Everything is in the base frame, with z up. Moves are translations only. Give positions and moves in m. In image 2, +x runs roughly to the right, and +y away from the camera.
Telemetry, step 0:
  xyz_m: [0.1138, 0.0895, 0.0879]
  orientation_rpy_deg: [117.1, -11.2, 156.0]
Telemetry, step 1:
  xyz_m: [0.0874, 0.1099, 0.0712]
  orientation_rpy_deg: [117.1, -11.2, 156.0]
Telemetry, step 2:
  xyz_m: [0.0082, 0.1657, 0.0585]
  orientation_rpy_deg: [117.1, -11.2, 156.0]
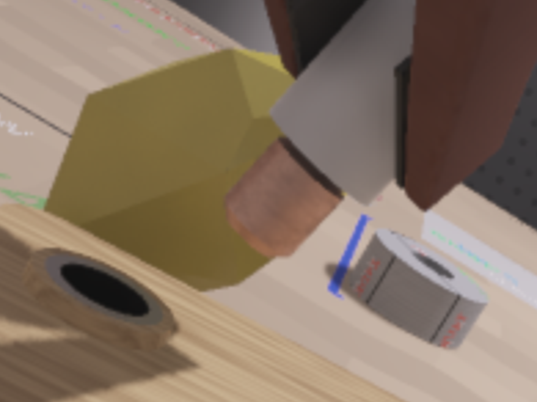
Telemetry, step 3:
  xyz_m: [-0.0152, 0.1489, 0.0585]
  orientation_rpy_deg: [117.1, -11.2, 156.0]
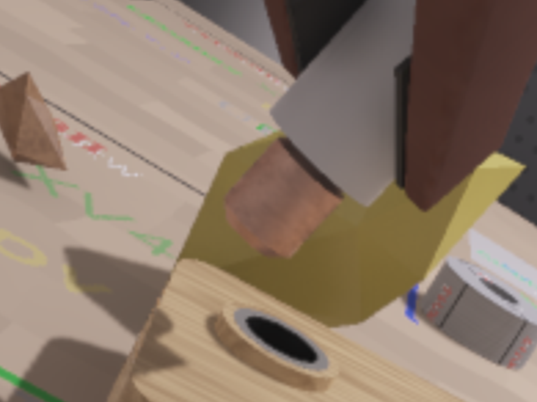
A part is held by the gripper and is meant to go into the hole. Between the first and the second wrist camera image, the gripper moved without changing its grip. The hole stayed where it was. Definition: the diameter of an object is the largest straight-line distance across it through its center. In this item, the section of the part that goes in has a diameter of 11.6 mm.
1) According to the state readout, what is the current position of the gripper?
[-0.0152, 0.1489, 0.0585]
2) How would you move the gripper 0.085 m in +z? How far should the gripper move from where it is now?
[0.0000, 0.0000, 0.0850]
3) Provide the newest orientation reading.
[117.1, -11.2, 156.0]
